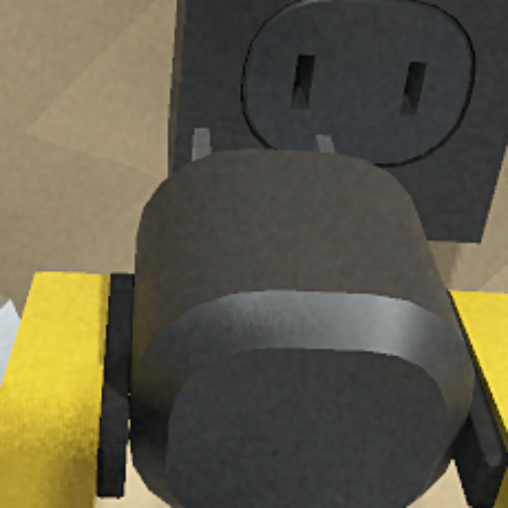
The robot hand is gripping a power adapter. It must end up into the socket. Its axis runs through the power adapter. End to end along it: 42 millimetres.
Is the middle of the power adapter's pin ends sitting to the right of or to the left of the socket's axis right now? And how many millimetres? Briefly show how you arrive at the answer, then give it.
Leading end at [259, 156], socket at [358, 85]
Gap along the axis ≈ 11.0 mm
Pushed straight in, it lands at [251, 107]
Its miss has a component of 108.5 px to the left
Scale that way ≈ 8.83 px/mm
Offset = 108.5 / 8.83 = 12.3 mm
Answer: 12.3 mm left
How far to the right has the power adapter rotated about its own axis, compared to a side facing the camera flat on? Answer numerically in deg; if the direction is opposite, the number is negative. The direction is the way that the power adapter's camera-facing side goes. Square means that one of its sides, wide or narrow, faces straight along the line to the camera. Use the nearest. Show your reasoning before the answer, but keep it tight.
Across its leading end, its midline runs from [192, 152] to [325, 160]
Square to the camera, that would run from [192, 166] to [325, 145]
So it's rolled about 14° to the right
Answer: 14
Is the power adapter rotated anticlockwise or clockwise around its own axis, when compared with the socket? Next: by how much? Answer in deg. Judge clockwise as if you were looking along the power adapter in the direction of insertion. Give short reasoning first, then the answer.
Across its leading end, its midline runs from [192, 152] to [325, 160]
Matched to the socket, that would run from [192, 152] to [325, 160]
So it's rolled about 0°
Answer: 0 degrees
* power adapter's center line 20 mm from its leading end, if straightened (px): [276, 268]
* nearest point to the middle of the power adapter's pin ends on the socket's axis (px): [374, 132]
